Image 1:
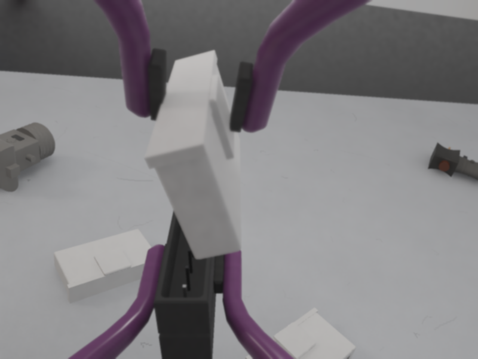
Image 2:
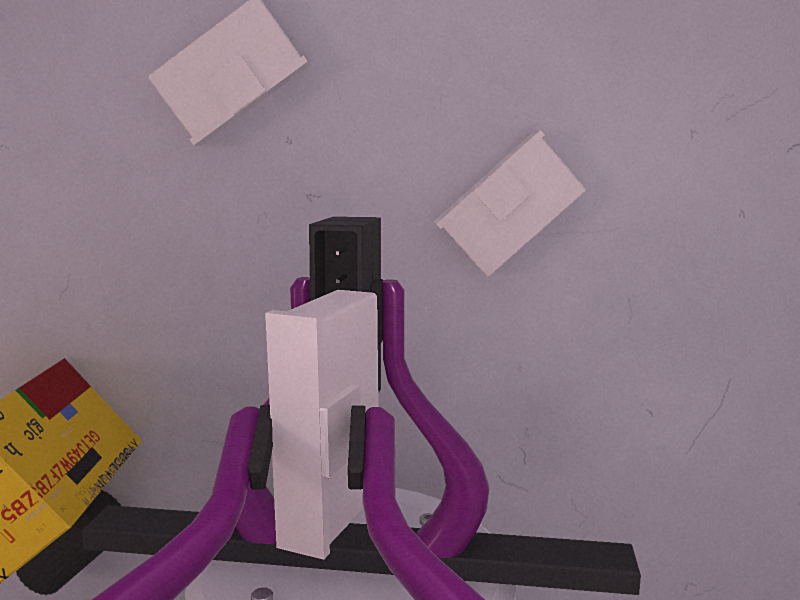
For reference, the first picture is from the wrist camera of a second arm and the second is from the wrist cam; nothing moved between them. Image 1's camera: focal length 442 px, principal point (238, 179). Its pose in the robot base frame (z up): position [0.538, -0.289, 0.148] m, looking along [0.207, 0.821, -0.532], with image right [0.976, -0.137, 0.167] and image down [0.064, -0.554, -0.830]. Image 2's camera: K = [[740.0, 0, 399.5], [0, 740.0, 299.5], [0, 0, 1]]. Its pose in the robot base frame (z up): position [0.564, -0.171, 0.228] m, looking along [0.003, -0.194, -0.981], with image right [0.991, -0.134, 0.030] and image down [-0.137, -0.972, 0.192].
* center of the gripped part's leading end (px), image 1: (221, 190)
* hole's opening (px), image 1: (190, 237)
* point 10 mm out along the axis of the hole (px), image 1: (187, 204)
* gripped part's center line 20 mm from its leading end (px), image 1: (190, 105)
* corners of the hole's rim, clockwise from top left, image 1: (180, 192), (212, 192), (203, 297), (160, 297)
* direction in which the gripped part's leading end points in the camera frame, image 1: [0.26, 0.79, 0.55]
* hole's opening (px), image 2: (336, 324)
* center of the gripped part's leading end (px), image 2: (358, 393)
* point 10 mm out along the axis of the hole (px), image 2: (325, 335)
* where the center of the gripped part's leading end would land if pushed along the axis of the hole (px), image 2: (376, 364)
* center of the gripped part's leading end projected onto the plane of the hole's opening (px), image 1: (223, 260)
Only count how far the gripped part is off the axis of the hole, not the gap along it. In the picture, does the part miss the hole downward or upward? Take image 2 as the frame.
It misses downward in the picture.
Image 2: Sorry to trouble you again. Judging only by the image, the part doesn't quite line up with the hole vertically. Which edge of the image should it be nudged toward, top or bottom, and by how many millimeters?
Top, 8.5 mm
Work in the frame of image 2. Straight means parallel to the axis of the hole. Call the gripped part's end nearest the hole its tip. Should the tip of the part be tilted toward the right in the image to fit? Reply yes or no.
no
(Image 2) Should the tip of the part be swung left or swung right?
It should be swung left.
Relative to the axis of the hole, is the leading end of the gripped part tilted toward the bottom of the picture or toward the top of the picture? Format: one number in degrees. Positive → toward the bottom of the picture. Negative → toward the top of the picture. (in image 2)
-2
